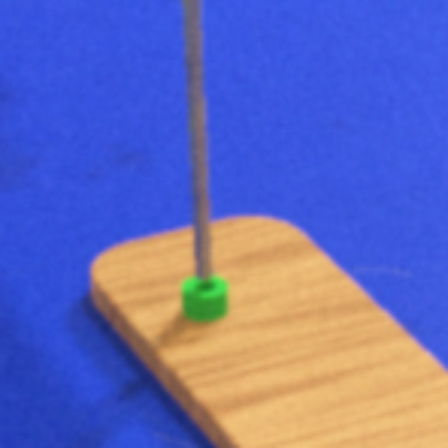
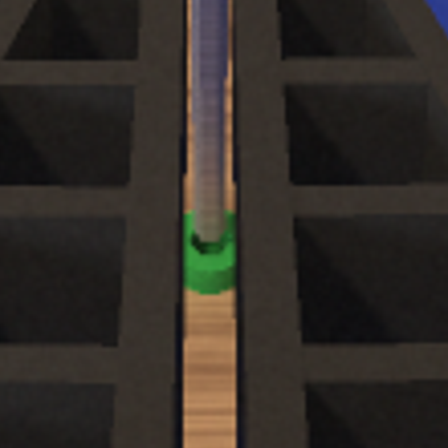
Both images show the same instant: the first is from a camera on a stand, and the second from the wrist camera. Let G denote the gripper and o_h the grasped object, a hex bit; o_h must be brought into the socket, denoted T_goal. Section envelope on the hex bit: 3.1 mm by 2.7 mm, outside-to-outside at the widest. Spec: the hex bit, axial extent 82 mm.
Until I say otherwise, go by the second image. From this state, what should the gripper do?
It's lined up and straight, so push it straight in.
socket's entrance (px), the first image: [204, 285]
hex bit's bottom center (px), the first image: [204, 276]
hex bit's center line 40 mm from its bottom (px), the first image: [194, 56]
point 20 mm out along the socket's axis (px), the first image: [199, 178]
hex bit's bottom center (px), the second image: [209, 231]
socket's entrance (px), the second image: [210, 238]
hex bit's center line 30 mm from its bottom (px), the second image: [209, 54]
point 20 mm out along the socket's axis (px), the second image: [210, 127]
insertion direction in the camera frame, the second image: [0.02, 0.70, 0.71]
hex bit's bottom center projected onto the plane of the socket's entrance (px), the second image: [209, 239]
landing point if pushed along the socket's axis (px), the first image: [204, 285]
